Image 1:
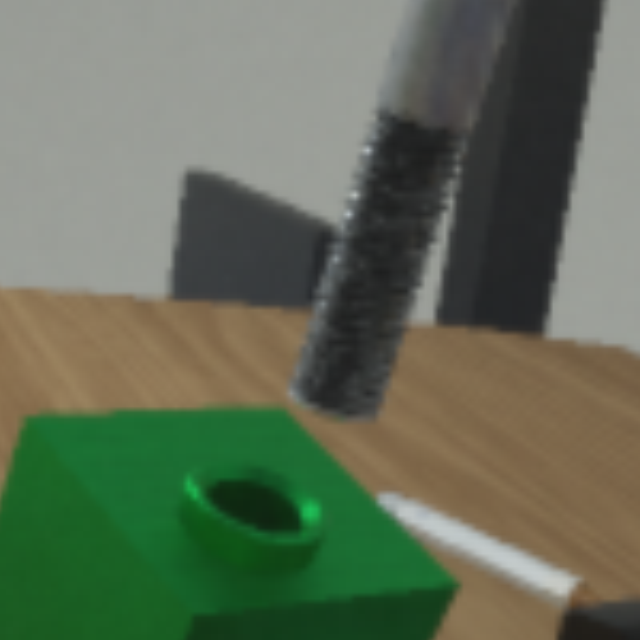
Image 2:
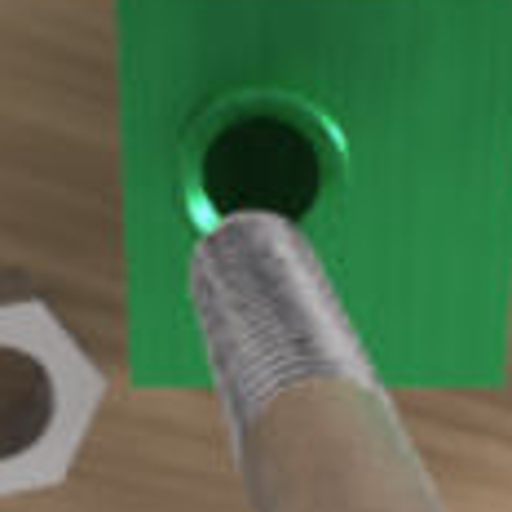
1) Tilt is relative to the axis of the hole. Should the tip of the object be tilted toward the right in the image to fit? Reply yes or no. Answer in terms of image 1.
no
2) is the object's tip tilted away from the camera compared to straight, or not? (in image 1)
no
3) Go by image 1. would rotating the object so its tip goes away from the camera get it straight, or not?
yes
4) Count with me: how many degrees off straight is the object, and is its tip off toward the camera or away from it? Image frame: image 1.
6 degrees, toward the camera.
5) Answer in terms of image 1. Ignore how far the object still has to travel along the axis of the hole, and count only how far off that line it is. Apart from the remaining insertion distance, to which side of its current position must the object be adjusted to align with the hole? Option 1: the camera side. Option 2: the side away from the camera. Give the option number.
1
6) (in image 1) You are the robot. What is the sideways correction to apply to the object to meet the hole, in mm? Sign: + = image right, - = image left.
-5.1 mm
